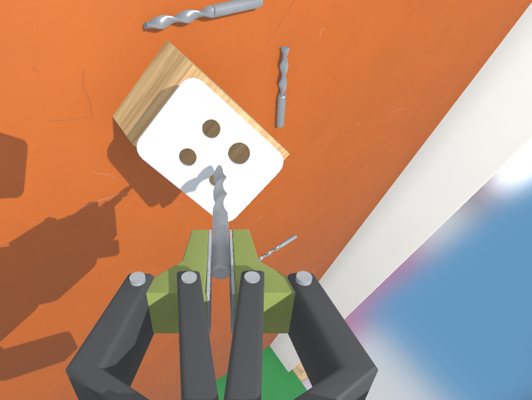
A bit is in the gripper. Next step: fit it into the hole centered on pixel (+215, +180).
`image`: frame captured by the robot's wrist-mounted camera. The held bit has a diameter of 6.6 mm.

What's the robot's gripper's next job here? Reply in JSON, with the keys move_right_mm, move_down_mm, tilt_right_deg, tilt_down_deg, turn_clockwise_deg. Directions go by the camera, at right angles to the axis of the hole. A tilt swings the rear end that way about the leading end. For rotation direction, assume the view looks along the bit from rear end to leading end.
{"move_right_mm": -2.7, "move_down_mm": 7.3, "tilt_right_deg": -1, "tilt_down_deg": -13, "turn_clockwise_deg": 0}
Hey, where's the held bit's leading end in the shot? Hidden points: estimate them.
[220, 170]
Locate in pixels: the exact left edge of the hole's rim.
[208, 180]
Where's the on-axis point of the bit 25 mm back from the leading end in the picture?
[220, 195]
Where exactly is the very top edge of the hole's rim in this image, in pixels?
[215, 174]
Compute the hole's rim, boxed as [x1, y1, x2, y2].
[208, 174, 221, 186]
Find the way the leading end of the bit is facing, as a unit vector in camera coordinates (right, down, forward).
[0.01, -0.57, 0.82]
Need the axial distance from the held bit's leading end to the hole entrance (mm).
7
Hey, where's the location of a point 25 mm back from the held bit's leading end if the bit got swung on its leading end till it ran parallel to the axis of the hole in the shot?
[219, 183]
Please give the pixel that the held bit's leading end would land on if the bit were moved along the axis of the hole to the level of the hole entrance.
[220, 167]
